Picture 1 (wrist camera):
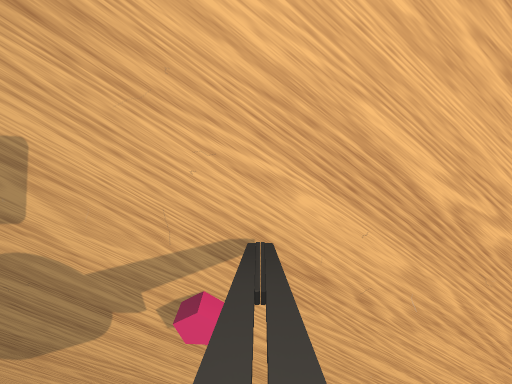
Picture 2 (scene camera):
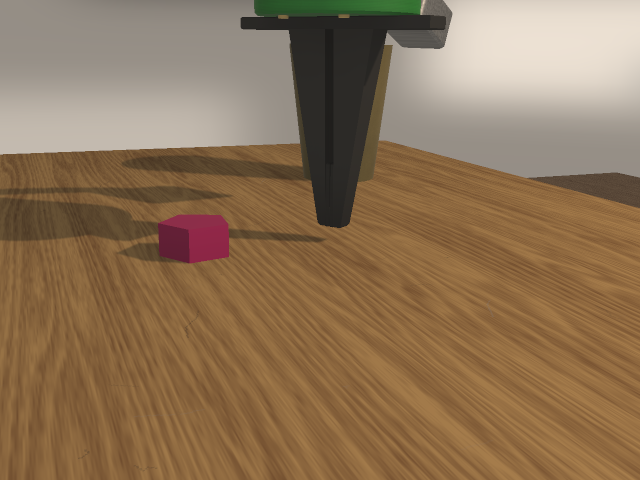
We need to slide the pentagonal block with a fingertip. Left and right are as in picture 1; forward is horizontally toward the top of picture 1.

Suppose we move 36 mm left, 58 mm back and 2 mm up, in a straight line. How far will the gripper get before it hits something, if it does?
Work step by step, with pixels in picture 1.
Path of the gripper's tip: [260, 247] to [206, 318]
Height above the table: 8 mm to 10 mm
After 52 mm, a finger hits the pentagonal block at [204, 317].
Answer: About 52 mm

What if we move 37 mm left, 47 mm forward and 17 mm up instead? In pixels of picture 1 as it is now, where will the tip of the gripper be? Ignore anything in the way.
[170, 180]
